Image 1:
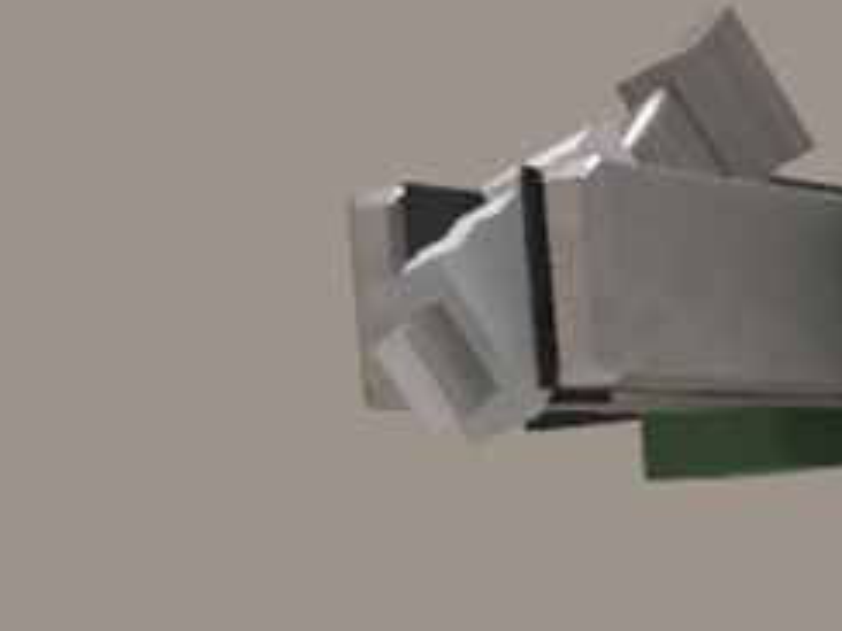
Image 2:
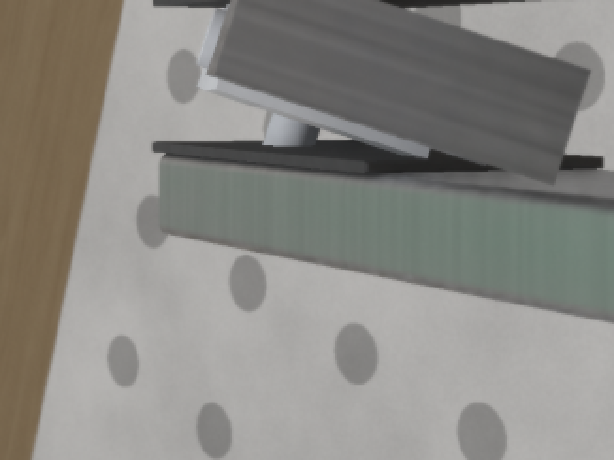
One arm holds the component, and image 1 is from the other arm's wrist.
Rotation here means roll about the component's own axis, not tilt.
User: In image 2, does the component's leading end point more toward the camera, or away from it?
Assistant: Away
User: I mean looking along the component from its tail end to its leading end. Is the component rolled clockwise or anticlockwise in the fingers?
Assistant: Clockwise
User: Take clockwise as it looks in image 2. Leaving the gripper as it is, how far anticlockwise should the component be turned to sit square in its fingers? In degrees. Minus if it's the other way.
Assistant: 18
